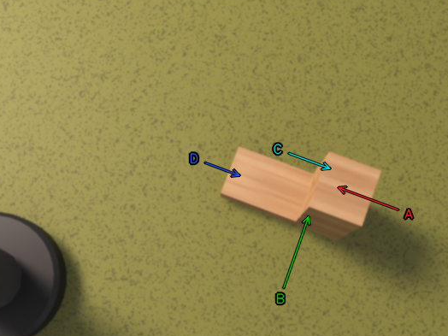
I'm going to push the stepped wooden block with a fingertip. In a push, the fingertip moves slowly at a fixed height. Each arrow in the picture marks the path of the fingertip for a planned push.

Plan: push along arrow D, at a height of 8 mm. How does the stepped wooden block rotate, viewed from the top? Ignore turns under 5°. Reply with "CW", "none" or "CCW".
none
